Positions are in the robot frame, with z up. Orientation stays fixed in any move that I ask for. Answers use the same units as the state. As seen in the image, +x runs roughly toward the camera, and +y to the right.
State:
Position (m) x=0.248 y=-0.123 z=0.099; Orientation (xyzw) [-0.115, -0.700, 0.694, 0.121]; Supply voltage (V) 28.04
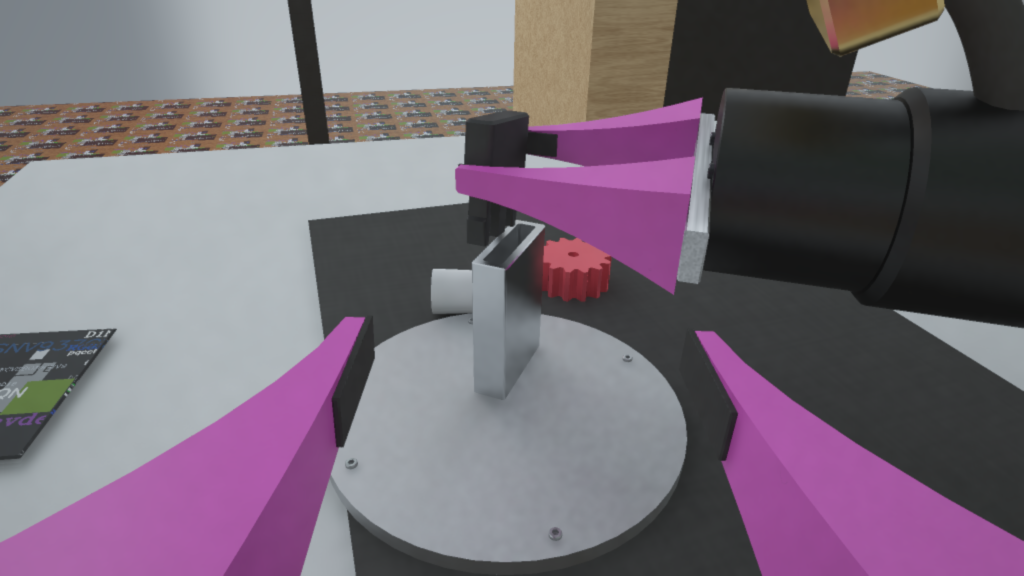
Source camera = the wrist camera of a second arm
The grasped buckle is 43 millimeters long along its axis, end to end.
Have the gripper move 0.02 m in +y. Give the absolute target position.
x=0.248 y=-0.103 z=0.099
